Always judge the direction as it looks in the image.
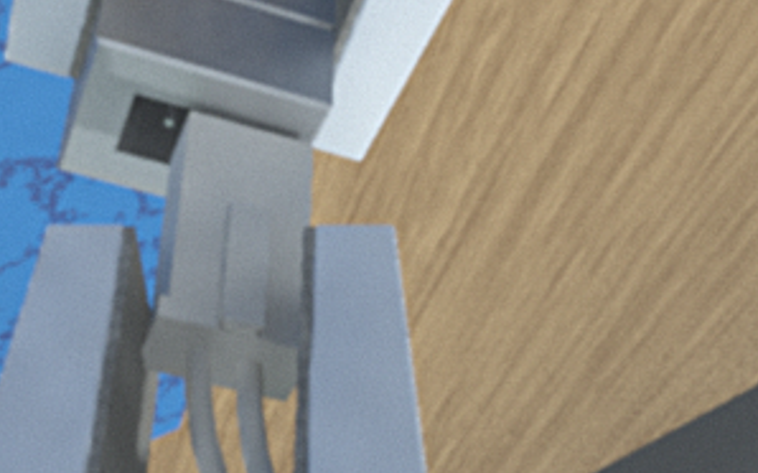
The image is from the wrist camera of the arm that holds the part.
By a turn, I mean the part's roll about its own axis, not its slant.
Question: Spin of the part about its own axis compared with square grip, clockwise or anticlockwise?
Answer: Clockwise
